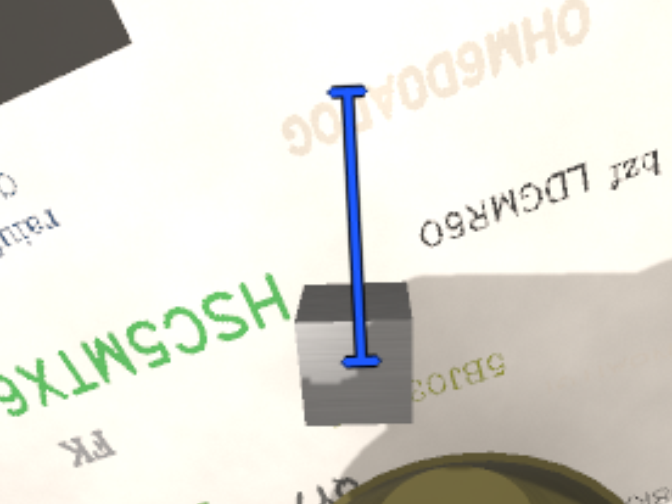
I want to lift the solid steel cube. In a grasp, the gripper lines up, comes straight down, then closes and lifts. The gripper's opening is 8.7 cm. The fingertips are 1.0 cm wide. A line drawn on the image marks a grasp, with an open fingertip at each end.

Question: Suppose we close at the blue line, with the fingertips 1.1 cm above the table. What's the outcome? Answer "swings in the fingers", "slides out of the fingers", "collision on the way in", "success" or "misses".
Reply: collision on the way in
